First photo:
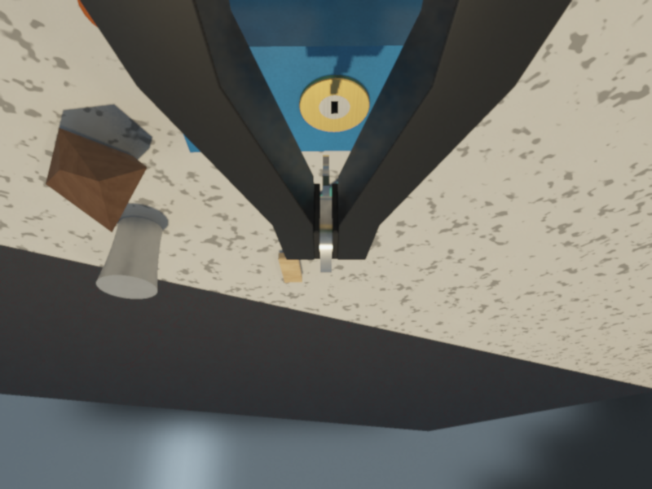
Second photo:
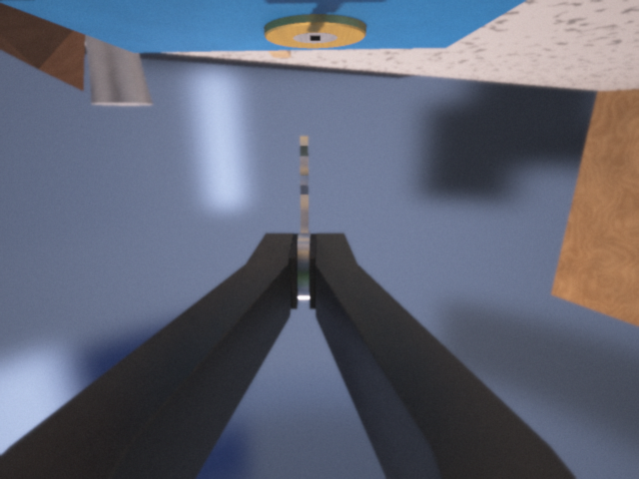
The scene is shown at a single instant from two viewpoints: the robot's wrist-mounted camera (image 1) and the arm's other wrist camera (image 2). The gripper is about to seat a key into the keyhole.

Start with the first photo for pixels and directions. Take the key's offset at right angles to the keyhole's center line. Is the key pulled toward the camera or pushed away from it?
pulled
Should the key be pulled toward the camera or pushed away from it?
pushed
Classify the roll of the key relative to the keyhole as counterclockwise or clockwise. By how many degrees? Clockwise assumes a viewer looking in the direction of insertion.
0°
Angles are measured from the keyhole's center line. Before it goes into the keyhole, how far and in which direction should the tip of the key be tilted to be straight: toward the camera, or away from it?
12° toward the camera
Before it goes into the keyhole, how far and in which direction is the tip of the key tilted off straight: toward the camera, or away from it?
12° away from the camera
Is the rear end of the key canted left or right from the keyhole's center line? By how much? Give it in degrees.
0°
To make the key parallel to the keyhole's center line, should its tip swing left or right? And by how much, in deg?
0°
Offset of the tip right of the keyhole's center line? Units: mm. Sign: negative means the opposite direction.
-3.7
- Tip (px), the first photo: (326, 156)
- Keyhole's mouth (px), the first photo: (334, 107)
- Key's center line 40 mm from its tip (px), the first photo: (326, 238)
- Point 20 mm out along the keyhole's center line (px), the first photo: (335, 146)
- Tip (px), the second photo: (304, 136)
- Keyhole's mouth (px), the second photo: (315, 38)
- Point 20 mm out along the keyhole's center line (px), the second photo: (316, 115)
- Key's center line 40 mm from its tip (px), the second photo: (305, 268)
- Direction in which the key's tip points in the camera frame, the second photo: [0.00, -0.99, -0.13]
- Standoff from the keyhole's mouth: 25.9 mm
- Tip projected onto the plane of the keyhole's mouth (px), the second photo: (301, 37)
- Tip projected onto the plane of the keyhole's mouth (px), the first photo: (325, 105)
